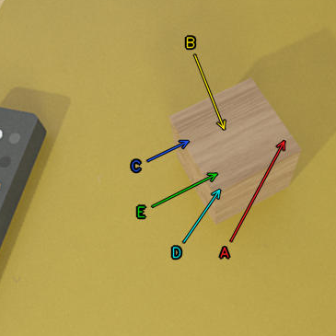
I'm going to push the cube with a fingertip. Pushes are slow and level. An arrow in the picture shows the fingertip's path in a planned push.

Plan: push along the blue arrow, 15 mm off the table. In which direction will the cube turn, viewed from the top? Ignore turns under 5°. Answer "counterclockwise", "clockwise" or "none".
clockwise
